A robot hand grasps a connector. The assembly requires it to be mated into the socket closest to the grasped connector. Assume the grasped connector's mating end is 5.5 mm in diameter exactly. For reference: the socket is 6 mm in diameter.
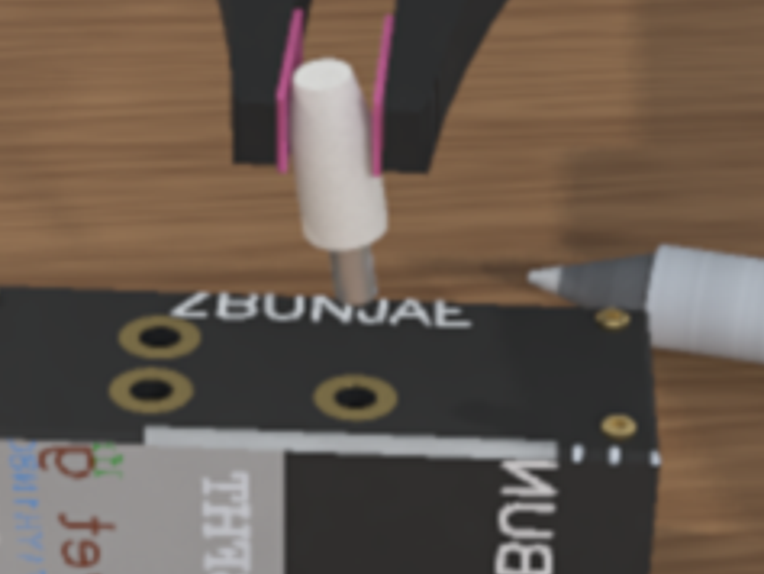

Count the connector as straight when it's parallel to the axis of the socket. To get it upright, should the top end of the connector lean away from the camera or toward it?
away

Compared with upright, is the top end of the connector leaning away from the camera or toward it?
toward

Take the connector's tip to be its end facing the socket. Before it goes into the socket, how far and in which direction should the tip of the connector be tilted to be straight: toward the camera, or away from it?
4° toward the camera

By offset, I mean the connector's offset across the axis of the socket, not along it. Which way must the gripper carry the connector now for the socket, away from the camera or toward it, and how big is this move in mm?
Toward the camera, 2 mm.

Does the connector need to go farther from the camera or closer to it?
Closer to the camera, by 2 mm.

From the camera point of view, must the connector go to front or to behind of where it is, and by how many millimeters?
To front, 2 mm

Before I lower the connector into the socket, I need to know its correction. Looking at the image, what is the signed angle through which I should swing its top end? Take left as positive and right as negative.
-8°
